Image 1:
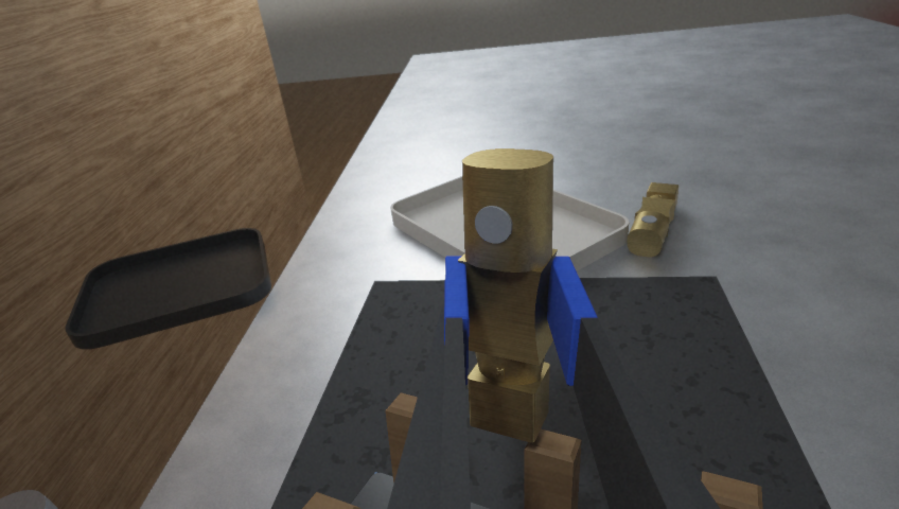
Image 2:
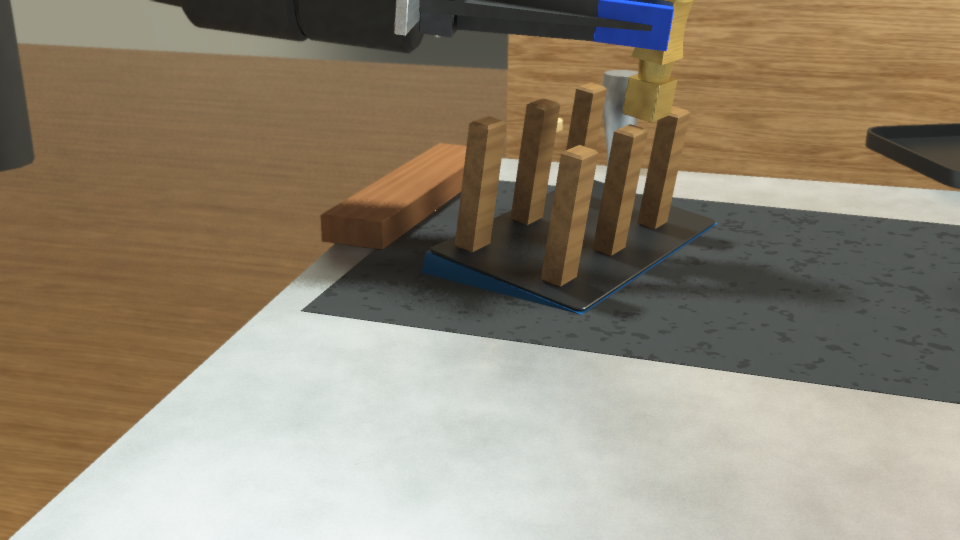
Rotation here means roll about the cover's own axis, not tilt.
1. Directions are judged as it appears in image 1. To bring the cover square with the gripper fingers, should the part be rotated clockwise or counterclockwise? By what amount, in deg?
25° counterclockwise
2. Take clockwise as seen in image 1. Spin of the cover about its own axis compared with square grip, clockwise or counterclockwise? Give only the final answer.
clockwise
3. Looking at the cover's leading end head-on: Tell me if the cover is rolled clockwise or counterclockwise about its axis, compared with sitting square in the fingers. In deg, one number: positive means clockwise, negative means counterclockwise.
-25
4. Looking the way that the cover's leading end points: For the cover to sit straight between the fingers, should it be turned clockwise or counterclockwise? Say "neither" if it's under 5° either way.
counterclockwise
